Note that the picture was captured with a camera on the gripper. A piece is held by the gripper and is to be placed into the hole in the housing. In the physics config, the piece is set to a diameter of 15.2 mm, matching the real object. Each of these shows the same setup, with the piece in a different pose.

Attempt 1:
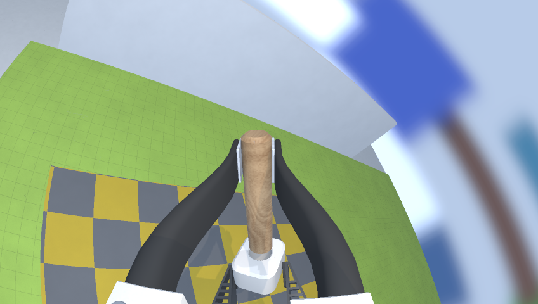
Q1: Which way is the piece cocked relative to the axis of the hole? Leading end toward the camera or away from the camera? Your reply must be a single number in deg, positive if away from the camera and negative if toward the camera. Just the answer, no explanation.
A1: 0
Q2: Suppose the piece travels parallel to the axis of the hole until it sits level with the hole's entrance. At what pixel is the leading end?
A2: [261, 255]

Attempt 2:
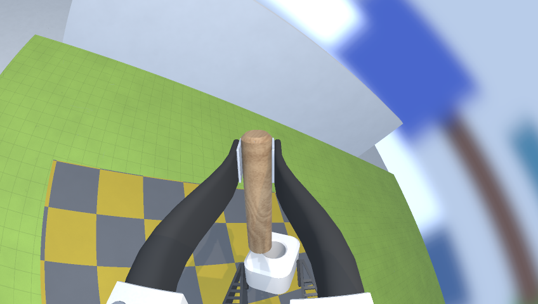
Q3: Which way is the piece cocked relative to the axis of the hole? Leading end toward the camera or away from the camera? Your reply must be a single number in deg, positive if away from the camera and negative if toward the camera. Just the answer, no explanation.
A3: 0
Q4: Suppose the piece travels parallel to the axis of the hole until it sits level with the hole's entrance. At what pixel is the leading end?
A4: [260, 248]

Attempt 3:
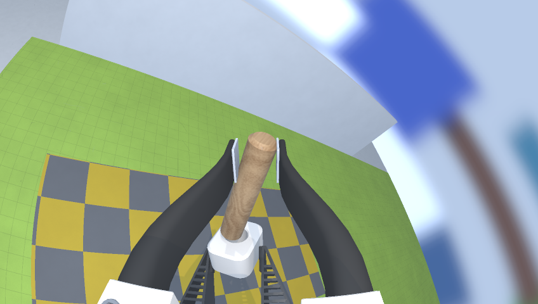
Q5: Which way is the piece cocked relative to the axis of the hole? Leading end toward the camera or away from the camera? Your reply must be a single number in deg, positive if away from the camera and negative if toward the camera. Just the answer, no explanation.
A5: 13
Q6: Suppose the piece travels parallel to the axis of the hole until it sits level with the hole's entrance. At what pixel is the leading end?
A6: [231, 234]

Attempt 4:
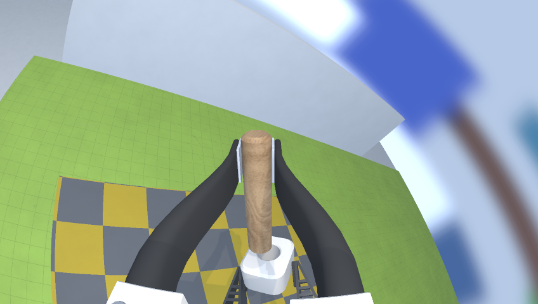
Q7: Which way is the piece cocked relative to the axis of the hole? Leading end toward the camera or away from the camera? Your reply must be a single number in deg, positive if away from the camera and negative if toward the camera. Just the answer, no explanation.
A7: 1
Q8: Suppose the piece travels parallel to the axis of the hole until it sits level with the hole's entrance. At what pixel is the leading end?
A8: [261, 254]
